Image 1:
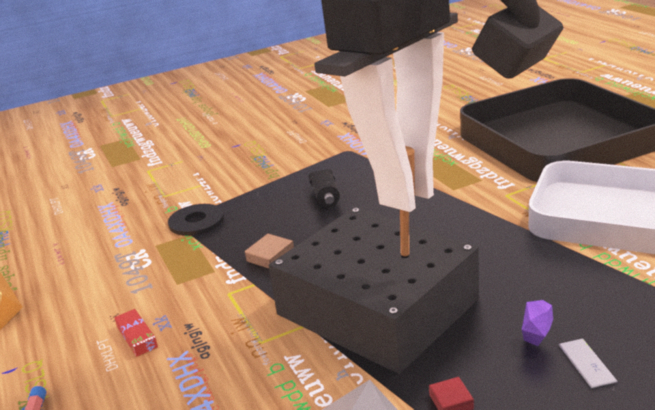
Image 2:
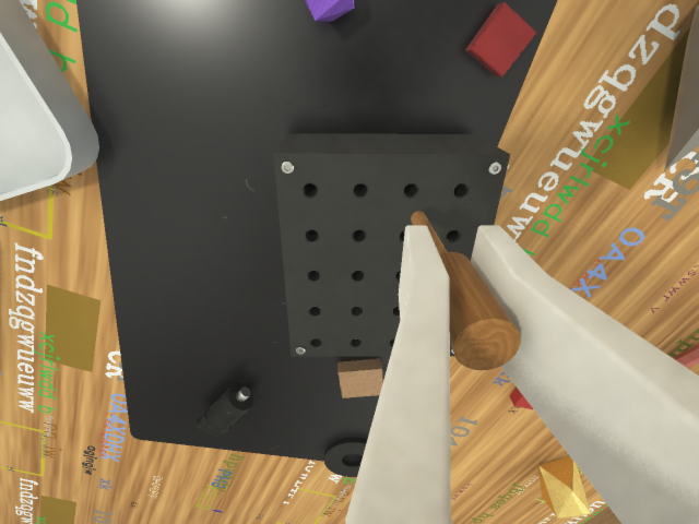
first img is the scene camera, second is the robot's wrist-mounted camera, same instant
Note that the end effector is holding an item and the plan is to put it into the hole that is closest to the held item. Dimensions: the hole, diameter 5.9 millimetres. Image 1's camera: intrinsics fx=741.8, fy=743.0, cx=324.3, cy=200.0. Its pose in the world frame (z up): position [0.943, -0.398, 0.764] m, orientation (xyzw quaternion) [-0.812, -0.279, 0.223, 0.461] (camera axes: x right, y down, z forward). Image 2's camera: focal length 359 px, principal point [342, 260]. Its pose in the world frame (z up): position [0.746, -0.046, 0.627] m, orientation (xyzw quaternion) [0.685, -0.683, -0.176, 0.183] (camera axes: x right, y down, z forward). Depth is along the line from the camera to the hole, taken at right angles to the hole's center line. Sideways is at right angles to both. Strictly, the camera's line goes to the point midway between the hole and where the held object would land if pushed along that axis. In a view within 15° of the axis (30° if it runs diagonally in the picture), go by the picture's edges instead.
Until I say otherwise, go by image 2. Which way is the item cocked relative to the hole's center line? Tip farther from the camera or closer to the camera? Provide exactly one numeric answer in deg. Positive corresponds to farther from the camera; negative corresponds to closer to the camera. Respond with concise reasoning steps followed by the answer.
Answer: Tip at [418, 218]
50 mm back along its center line: [454, 284]
If it were straight, that would be at [454, 291]
The difference has a component of 6.1 px closer to the camera
At about 3.05 px/mm, that's 6.1 / 3.05 = 2.0 mm
Its back end leans asin(2.0 / 50) = 2° that way, so its tip points farther from the camera
=> 2

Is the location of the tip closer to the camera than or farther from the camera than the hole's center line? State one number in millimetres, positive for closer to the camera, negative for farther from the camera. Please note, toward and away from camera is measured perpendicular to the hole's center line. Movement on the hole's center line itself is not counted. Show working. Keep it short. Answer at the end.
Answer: Image 2: tip at [418, 218], hole at [411, 191]
Image 1: tip at [405, 253], hole at [411, 280]
Let g be the gap along the axis, d the offset away from image 2's camera, and s the offset to the right in image 2
s ≈ -2.4 mm
In image 2 it looks 10.5 mm out along the axis: 0.37 g + 0.93 d + 0.02 s = 10.5
In image 1 it looks 17.6 mm out along the axis: 0.82 g + 0.07 d - 0.57 s = 17.6
Solving: g = 19.5 mm, d = 3.6 mm
=> -3.6

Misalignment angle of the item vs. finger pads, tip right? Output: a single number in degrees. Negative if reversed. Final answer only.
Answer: 0
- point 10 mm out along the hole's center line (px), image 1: [411, 267]
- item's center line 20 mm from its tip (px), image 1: [404, 227]
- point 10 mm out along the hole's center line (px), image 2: [415, 199]
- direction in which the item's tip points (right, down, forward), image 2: [0.00, -0.45, 0.89]
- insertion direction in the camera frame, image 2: [-0.01, -0.49, 0.87]
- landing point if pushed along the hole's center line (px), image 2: [409, 200]
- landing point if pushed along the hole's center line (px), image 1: [406, 278]

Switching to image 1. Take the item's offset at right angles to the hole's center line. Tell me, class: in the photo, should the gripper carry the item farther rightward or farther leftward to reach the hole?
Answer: It should carry it farther rightward.
